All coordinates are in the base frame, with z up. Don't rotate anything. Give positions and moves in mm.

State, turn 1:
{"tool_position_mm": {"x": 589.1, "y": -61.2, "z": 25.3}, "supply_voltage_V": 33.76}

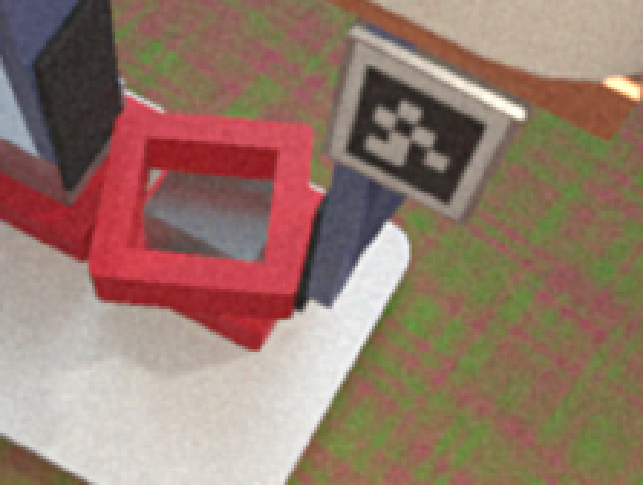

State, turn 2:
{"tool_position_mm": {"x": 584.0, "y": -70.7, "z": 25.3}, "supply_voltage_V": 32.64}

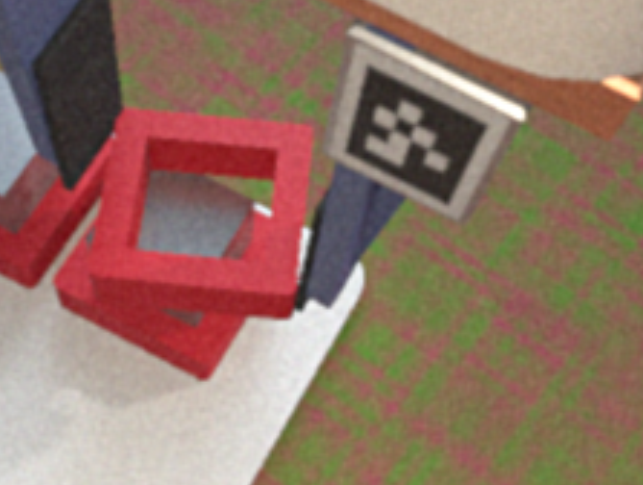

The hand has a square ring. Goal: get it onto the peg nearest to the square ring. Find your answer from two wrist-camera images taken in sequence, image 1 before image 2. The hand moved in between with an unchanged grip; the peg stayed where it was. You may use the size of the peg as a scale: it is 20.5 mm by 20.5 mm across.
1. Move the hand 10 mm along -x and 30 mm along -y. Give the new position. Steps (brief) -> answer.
Now at {"x": 584.0, "y": -70.7, "z": 25.3}
Move by {"x": -10.0, "y": -30.0, "z": 0.0}
x: 584.0 - 10.0 = 574.0
y: -70.7 - 30.0 = -100.7
z: 25.3 + 0.0 = 25.3
Answer: {"x": 574.0, "y": -100.7, "z": 25.3}
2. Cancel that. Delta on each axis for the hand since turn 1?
{"x": -5.1, "y": -9.5, "z": 0.0}
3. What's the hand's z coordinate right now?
25.3 mm
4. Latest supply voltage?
32.64 V
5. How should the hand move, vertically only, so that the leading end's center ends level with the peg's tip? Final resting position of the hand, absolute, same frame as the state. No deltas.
{"x": 584.0, "y": -70.7, "z": 23.8}
